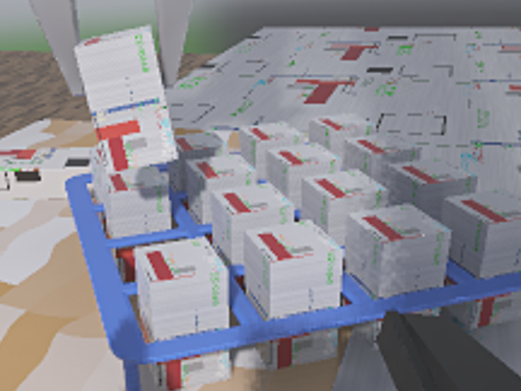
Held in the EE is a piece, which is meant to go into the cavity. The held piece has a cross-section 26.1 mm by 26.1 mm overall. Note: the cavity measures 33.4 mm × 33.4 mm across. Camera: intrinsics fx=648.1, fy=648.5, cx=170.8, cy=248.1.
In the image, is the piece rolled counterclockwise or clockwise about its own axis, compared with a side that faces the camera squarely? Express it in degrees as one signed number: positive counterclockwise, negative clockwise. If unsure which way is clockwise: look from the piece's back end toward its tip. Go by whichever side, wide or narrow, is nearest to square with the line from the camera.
-3.7
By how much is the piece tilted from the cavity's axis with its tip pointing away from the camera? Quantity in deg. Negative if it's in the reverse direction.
-3.7
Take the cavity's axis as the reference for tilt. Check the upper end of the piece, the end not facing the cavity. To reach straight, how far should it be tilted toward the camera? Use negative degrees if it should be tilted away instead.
3.7°
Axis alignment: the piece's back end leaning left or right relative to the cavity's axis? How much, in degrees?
left, 8.3°
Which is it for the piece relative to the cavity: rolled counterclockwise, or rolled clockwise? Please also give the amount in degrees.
clockwise, 11.3°
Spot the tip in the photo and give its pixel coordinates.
[142, 156]
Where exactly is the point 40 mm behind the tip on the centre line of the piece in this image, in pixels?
[117, 48]
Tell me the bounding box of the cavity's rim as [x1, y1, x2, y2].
[109, 232, 207, 282]
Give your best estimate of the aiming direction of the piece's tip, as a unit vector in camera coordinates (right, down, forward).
[0.21, 0.90, 0.39]
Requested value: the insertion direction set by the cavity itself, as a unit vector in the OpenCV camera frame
[0.06, 0.89, 0.45]
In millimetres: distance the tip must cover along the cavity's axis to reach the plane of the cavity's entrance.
42.6 mm
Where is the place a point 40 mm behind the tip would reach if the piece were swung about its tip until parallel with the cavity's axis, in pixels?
[133, 47]
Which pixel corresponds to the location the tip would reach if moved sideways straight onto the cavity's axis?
[148, 155]
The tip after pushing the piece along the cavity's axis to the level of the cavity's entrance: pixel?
[150, 257]
